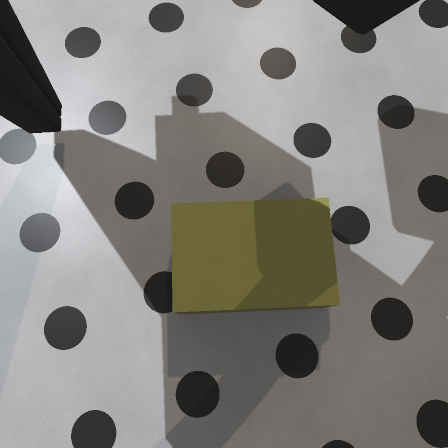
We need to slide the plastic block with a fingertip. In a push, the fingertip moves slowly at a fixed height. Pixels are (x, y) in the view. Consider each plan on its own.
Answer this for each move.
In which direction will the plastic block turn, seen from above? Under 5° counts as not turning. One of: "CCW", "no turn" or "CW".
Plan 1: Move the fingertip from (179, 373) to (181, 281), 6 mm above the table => CW
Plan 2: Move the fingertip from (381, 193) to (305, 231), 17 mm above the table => no turn
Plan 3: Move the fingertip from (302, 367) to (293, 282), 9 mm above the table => CCW
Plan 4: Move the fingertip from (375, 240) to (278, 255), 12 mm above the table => no turn
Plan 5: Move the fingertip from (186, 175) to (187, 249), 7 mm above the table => CCW
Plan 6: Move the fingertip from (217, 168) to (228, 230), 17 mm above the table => CCW
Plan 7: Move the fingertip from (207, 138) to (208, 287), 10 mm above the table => CCW
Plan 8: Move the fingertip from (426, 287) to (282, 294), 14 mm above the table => CW
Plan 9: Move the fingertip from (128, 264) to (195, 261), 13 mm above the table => no turn
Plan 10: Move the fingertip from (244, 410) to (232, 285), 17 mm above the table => CW
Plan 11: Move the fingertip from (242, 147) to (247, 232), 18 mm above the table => no turn
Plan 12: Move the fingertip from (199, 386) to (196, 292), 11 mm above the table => CW
